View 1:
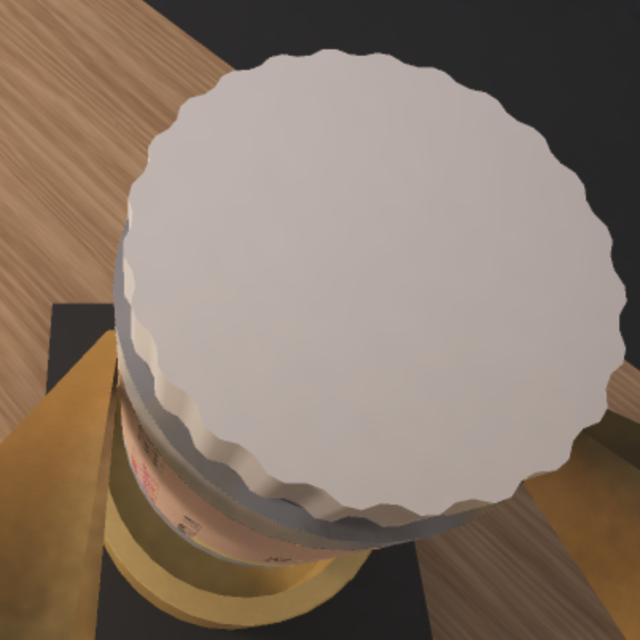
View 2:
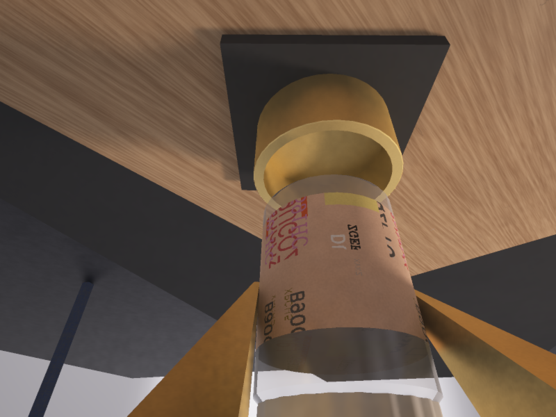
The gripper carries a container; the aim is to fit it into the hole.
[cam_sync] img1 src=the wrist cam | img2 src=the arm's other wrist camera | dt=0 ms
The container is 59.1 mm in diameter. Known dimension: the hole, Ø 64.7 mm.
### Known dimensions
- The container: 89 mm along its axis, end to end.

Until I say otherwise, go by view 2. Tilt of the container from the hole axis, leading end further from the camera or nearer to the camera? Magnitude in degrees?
further, 2.8°
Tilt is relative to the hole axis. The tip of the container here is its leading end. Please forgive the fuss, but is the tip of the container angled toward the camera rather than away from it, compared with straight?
No
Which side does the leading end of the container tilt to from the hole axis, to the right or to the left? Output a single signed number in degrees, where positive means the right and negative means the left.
-0.5
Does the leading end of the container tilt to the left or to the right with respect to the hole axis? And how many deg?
left, 0.5°
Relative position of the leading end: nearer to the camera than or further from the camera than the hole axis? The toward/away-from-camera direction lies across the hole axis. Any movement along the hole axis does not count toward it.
further
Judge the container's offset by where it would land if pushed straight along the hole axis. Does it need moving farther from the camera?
No.
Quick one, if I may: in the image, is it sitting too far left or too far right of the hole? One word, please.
left
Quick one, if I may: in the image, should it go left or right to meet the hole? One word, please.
right
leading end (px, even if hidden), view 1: (256, 414)
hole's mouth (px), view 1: (236, 442)
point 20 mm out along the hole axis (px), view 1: (247, 421)
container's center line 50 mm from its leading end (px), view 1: (301, 345)
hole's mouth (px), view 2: (326, 180)
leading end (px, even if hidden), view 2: (325, 216)
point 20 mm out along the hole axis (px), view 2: (329, 211)
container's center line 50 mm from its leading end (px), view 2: (336, 321)
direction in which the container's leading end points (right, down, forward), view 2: [0.02, -0.77, 0.63]
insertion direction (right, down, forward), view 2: [0.02, -0.81, 0.59]
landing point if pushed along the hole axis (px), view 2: (322, 181)
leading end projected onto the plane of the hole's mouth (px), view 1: (244, 438)
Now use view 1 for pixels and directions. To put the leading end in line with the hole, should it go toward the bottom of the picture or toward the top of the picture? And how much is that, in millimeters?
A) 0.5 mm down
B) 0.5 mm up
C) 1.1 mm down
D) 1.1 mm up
C
